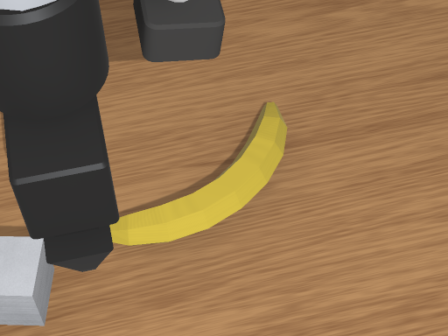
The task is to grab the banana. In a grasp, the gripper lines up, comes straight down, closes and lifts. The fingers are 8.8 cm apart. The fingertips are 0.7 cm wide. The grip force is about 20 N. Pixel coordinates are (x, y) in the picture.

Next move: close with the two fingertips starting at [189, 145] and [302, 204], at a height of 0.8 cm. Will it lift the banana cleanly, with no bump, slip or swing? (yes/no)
yes
